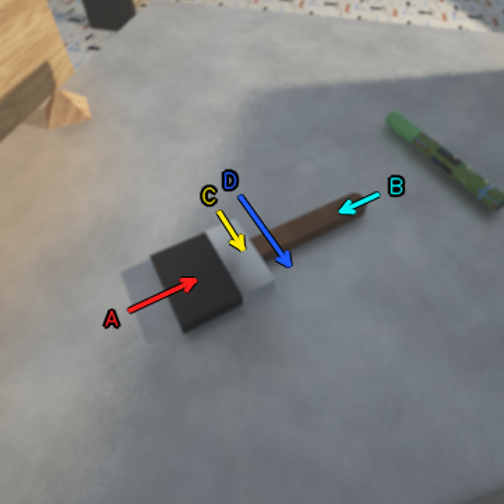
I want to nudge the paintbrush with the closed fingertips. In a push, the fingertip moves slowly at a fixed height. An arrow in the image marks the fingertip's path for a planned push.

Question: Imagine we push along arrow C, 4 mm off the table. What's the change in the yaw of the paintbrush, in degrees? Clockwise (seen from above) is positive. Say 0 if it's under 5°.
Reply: 0
